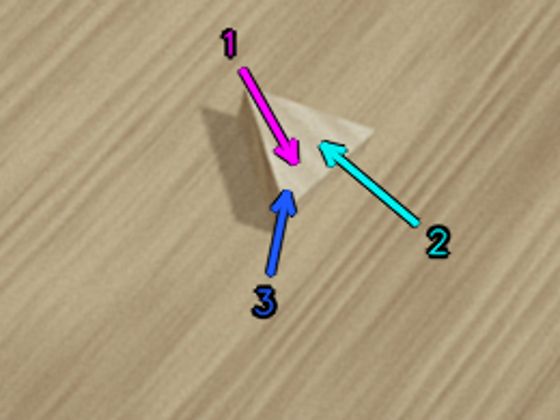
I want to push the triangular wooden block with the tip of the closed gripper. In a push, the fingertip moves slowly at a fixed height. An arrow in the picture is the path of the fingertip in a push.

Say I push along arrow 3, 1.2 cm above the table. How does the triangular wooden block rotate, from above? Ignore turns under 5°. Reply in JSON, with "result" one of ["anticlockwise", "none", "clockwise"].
{"result": "none"}
